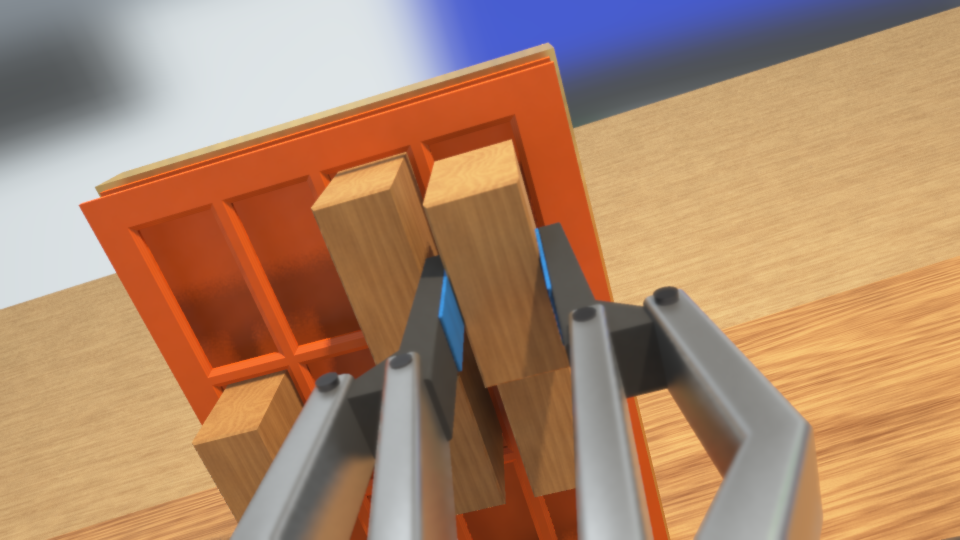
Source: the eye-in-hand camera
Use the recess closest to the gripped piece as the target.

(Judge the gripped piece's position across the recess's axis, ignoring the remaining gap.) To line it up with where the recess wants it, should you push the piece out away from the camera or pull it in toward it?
Pull in
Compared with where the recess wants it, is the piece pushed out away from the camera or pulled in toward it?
Pushed out
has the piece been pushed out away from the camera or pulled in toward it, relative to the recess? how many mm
pushed out away from the camera, 0.9 mm
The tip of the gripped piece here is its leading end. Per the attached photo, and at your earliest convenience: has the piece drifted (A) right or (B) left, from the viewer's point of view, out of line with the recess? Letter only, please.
A
